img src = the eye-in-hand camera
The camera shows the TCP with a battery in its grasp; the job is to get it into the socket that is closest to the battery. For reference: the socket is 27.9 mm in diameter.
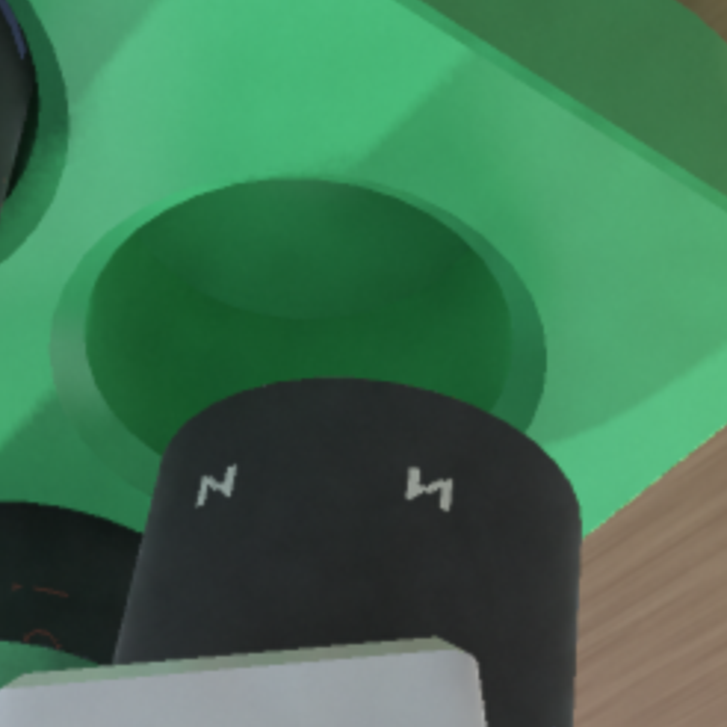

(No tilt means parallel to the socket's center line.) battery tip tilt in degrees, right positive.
6

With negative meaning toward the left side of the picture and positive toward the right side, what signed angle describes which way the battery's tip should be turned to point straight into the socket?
-6°

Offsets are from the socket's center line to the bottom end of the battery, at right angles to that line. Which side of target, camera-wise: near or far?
Far.

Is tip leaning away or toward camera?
toward

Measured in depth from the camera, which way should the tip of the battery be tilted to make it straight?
Away from the camera

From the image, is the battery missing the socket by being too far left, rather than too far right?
No

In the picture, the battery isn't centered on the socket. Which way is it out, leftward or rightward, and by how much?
Rightward, 4.6 mm

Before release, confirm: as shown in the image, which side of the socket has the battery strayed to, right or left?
Right
